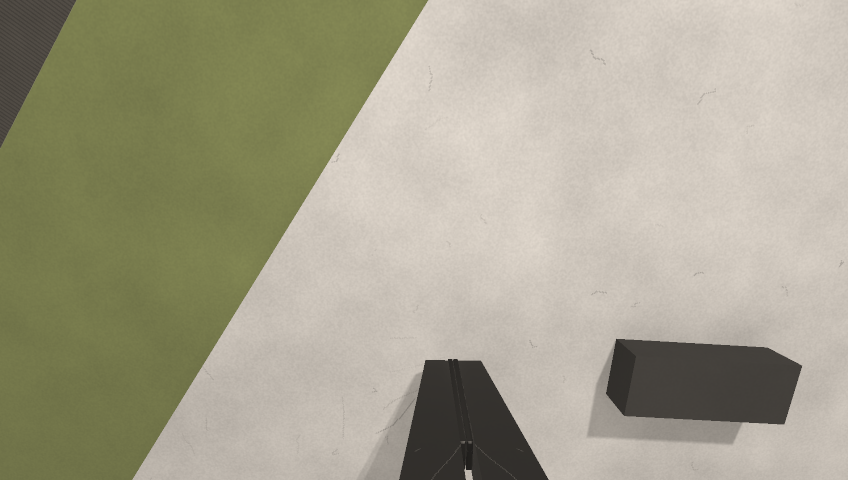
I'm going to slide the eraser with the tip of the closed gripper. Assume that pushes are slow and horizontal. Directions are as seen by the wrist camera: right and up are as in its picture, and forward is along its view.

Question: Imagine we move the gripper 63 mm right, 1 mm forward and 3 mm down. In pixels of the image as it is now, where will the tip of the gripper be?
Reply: [652, 377]

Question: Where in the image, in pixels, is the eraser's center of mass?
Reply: [698, 380]

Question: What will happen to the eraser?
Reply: It slides along with almost no turn.
